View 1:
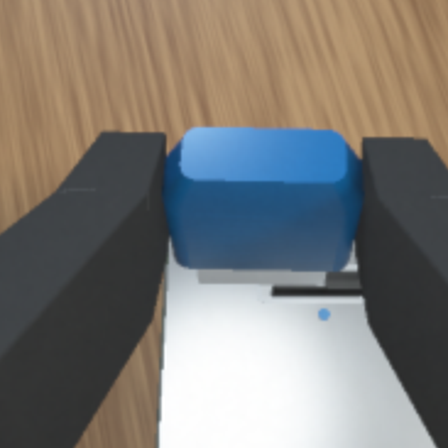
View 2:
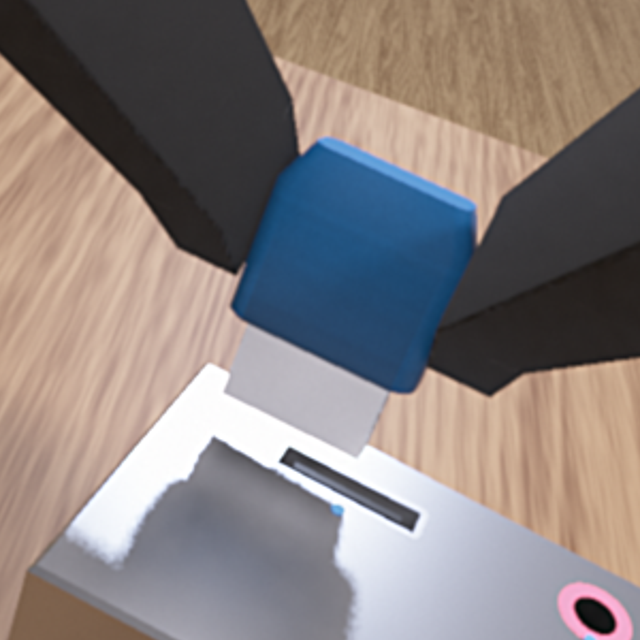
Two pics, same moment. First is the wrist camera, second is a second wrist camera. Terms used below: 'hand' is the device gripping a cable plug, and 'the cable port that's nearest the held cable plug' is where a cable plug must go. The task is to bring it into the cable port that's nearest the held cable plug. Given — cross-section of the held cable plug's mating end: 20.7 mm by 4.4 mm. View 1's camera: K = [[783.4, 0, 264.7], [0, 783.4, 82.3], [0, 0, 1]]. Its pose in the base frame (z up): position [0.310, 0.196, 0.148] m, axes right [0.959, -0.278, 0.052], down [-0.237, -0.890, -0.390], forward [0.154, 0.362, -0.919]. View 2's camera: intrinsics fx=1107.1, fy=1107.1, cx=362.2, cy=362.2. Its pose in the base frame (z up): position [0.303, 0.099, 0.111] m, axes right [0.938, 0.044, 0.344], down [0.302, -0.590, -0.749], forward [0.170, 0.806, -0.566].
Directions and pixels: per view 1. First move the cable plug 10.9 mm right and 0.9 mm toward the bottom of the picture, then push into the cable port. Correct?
No. Tilt the cable plug's tail end 2 deg right and 14 deg toward the bottom of the picture, pivoting on its tip. Then make that move, and slide it straight in.
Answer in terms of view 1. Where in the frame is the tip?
(261, 272)
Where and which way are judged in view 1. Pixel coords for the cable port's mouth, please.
(323, 283)
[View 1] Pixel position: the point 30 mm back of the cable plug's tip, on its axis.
(263, 181)
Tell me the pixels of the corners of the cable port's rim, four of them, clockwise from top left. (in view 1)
(262, 269), (382, 270), (384, 297), (262, 297)
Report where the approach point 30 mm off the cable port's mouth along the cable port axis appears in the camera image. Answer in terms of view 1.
(349, 249)
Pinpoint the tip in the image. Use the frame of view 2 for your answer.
(293, 422)
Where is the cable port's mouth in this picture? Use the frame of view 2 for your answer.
(349, 488)
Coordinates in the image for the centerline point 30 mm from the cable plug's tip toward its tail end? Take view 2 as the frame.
(376, 223)
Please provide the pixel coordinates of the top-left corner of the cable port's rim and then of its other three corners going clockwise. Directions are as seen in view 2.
(288, 444), (422, 513), (413, 534), (275, 462)
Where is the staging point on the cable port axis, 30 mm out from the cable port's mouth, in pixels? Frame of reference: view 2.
(432, 320)
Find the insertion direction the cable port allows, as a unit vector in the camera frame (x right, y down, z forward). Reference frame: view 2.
[-0.34, 0.75, 0.57]
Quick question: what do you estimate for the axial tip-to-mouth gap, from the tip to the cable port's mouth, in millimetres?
5.0 mm
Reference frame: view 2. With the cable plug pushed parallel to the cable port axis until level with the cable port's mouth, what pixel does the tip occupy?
(282, 448)
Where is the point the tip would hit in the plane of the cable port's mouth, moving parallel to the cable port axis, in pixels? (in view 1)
(260, 277)
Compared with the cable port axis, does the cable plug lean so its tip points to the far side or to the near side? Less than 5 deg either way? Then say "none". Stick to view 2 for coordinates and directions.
Near side
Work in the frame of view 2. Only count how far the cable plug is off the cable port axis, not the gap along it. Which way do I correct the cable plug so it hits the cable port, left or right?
right
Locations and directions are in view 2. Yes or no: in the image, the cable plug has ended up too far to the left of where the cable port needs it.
Yes
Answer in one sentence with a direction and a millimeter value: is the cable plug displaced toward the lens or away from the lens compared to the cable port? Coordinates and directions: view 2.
It is displaced 1.7 mm away from the lens.
